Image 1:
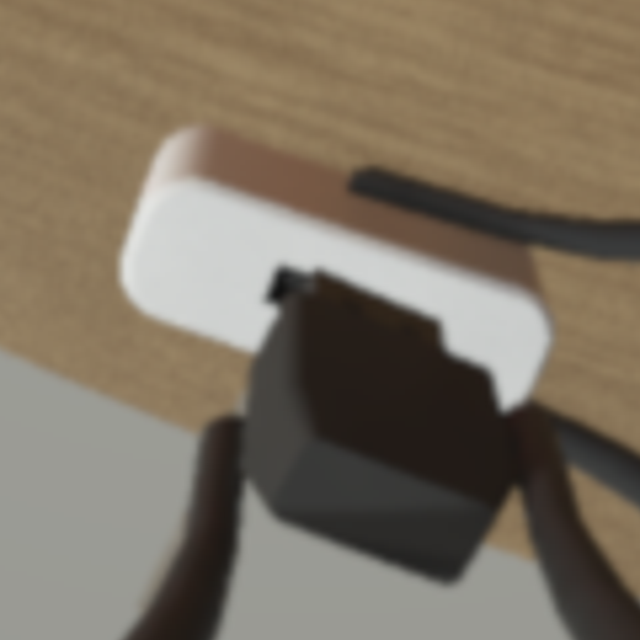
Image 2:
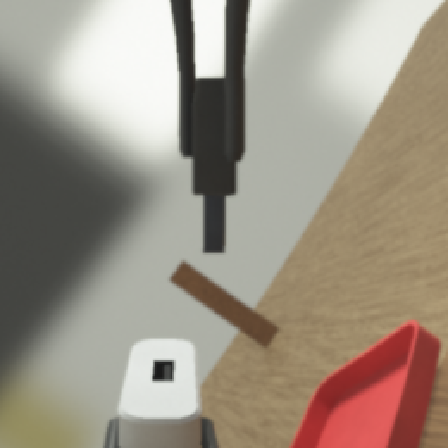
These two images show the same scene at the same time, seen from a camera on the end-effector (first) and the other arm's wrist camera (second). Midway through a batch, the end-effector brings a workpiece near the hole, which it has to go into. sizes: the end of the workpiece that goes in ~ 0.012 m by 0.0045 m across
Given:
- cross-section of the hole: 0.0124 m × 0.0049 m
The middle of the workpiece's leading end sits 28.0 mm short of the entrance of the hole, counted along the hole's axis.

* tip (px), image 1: [368, 314]
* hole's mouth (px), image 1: [327, 302]
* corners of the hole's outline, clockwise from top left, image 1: [278, 261], [393, 300], [375, 341], [261, 302]
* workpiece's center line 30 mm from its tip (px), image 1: [380, 477]
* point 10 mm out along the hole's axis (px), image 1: [327, 340]
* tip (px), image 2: [214, 247]
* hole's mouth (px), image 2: [163, 370]
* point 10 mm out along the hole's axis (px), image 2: [163, 328]
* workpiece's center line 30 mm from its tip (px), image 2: [215, 105]
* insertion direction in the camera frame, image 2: [0.00, 1.00, 0.04]
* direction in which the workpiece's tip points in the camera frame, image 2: [0.00, 1.00, 0.05]
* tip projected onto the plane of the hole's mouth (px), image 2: [211, 369]
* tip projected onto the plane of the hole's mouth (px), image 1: [361, 208]

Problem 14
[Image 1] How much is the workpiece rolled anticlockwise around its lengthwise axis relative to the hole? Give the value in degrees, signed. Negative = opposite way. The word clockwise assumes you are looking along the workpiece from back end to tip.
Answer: -5

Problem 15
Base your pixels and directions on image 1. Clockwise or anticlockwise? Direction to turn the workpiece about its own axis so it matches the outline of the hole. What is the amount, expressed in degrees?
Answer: anticlockwise, 5°

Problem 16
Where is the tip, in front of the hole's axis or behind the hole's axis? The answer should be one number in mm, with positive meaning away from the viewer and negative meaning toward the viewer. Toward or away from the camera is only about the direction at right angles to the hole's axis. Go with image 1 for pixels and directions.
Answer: -10.1

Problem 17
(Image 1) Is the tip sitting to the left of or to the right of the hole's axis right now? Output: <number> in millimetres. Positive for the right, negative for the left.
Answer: 3.7

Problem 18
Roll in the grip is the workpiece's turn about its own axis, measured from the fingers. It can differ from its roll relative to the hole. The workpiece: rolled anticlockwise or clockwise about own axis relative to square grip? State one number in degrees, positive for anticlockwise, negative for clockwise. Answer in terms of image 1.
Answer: -28

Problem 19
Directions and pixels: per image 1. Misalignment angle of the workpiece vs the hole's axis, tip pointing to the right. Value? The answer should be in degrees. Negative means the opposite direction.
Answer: 0

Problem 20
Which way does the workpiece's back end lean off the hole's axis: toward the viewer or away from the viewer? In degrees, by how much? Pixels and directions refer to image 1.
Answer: 0°
